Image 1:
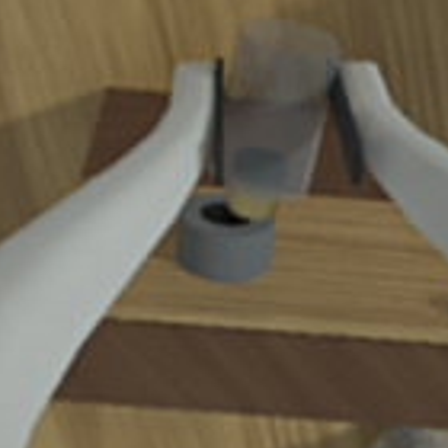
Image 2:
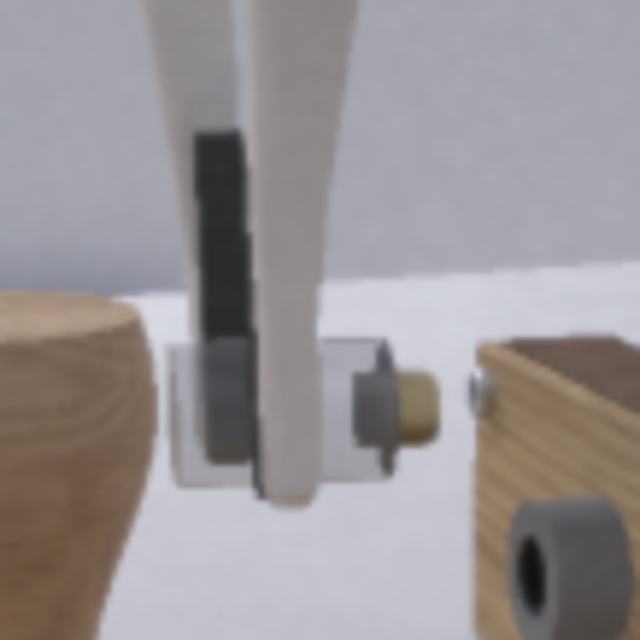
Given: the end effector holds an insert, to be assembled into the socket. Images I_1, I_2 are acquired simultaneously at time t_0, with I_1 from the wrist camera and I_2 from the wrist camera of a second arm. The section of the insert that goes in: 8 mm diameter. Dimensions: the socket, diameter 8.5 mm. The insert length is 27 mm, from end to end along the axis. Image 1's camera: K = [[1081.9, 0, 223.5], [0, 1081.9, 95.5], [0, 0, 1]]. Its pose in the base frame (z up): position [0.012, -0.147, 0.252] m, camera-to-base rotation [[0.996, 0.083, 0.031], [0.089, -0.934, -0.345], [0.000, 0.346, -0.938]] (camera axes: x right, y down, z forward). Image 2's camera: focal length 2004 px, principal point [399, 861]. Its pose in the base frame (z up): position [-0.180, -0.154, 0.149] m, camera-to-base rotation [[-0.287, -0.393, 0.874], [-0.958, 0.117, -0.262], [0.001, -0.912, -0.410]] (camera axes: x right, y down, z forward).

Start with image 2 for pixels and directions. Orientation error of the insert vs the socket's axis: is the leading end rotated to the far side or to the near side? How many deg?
5 degrees to the near side

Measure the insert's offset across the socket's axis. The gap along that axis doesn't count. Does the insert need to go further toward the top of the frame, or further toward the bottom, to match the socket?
Further toward the bottom

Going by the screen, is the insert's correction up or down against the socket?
The correction is down on the screen.

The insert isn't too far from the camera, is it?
No, it isn't.

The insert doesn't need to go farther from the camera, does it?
Yes, it does.
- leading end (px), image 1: [251, 208]
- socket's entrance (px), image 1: [227, 213]
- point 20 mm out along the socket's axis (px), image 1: [238, 103]
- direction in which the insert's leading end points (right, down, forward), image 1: [-0.19, 0.92, 0.35]
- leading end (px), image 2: [434, 408]
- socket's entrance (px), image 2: [531, 576]
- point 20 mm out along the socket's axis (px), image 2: [354, 591]
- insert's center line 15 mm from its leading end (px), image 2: [292, 412]
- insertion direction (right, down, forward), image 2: [0.96, -0.12, 0.26]
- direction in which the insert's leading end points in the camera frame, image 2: [0.98, -0.07, 0.18]
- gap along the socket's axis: 10.4 mm
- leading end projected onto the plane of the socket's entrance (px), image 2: [527, 402]
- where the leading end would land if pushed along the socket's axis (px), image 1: [244, 269]

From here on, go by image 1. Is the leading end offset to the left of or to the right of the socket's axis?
right

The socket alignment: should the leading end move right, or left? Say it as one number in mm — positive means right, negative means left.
-3.7

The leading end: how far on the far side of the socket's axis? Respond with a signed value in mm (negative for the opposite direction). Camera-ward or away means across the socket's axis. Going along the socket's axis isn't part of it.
-18.4
